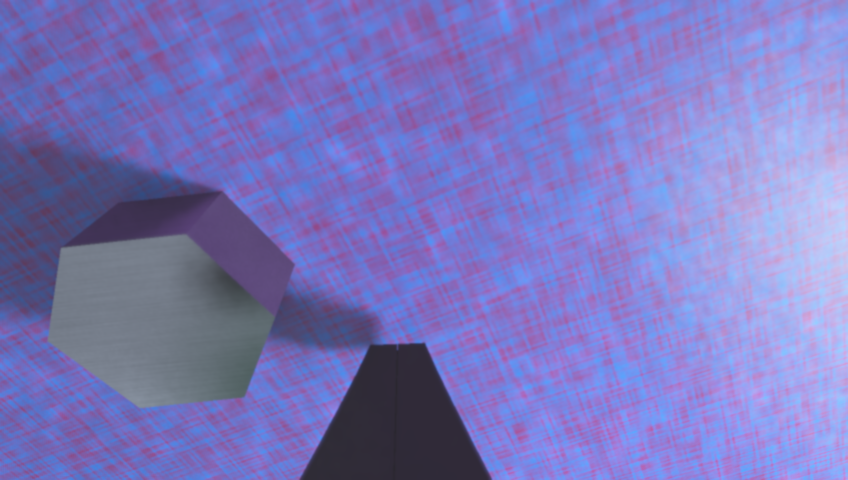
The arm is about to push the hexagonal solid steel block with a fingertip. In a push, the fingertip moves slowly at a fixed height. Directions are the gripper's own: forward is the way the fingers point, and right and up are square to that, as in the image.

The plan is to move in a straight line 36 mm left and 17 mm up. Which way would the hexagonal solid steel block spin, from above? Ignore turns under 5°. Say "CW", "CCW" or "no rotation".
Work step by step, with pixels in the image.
The push goes from [398, 358] to [236, 307].
In the image, it goes mostly left.
The center of mass is at [181, 299]. Projected to the push's height, it's at [188, 289].
The push's line passes through the center of mass.
Pushing left, through the center of mass, slides it with almost no turn.
Answer: no rotation

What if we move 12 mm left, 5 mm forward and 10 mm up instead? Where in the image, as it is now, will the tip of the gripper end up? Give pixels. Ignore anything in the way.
[347, 312]

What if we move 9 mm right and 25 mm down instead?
[435, 430]

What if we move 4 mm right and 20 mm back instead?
[415, 423]

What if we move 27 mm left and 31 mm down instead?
[302, 450]

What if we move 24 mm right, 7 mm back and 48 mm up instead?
[512, 181]

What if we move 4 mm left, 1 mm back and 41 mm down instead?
[392, 475]
